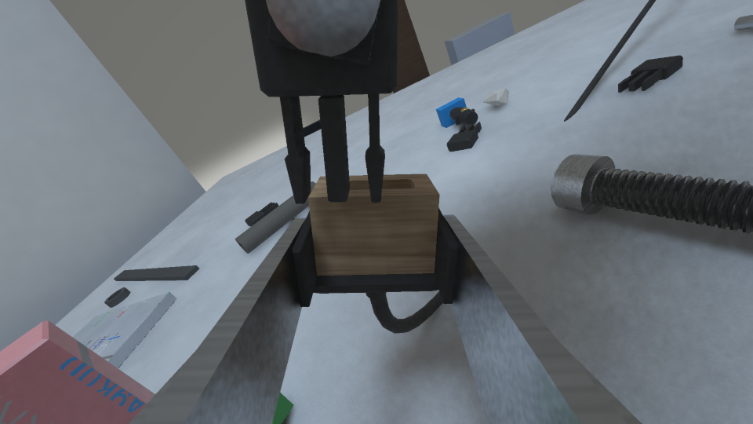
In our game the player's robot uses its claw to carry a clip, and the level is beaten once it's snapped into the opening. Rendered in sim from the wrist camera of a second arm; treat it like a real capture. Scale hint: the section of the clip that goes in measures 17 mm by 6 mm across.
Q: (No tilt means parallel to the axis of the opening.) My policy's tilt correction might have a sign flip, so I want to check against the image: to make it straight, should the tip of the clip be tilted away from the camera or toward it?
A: The tip should be tilted toward the camera.
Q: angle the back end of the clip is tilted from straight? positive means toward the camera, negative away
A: +2°
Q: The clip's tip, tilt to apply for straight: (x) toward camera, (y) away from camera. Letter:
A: x
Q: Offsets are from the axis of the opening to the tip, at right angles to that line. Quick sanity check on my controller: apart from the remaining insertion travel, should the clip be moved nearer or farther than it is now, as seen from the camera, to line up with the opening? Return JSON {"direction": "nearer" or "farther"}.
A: {"direction": "farther"}
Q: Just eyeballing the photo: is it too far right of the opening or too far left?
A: It's too far left.
